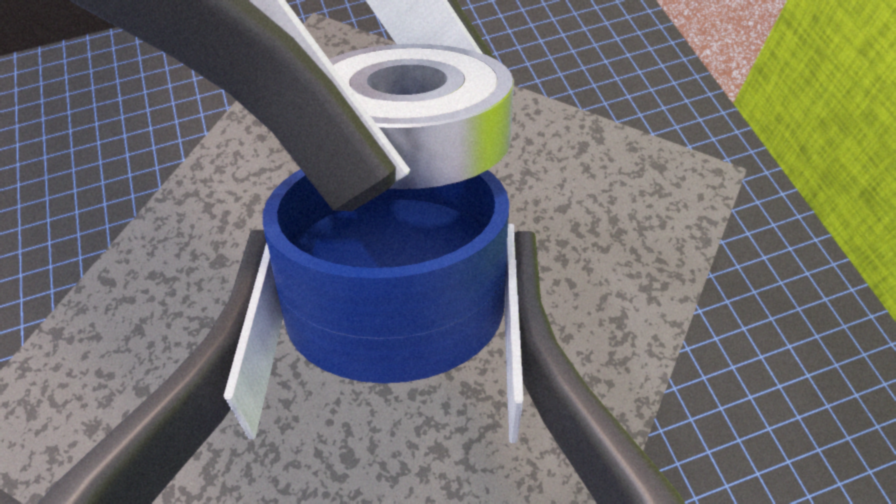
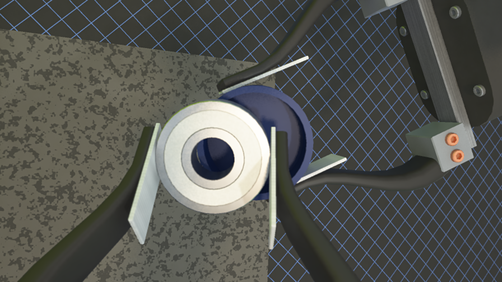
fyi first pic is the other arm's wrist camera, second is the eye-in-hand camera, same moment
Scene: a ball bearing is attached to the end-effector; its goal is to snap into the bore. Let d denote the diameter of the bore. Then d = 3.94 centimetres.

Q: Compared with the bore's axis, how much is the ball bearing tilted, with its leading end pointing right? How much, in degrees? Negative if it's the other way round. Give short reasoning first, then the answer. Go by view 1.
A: Leading end at [410, 137]
10 mm back along its center line: [407, 87]
If it were straight, that would be at [407, 87]
The difference has a component of 0.1 px right
At about 5.45 px/mm, that's 0.1 / 5.45 = 0.0 mm
Its back end leans asin(0.0 / 10) = 0° that way
So: 0
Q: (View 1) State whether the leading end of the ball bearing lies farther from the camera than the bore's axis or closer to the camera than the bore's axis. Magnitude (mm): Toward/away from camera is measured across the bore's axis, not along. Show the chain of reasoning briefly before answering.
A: Leading end at [410, 137], bore at [387, 202]
Gap along the axis ≈ 6.3 mm
Pushed straight in, it lands at [411, 166]
Its miss has a component of 34.3 px farther from the camera
Scale that way ≈ 2.65 px/mm
Offset = 34.3 / 2.65 = 12.9 mm
So: 12.9 mm farther
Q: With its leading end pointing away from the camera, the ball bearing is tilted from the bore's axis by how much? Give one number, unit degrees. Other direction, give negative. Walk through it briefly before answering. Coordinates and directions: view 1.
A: Leading end at [410, 137]
10 mm back along its center line: [407, 87]
If it were straight, that would be at [407, 87]
The difference has a component of 0.1 px closer to the camera
At about 2.11 px/mm, that's 0.1 / 2.11 = 0.0 mm
Its back end leans asin(0.0 / 10) = 0° that way
So: 0
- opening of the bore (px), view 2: [254, 144]
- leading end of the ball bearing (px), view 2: [216, 152]
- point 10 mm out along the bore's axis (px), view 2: [254, 149]
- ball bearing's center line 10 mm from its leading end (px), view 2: [213, 158]
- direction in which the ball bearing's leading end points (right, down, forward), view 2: [0.02, -0.16, 0.99]
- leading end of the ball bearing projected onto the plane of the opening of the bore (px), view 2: [218, 149]
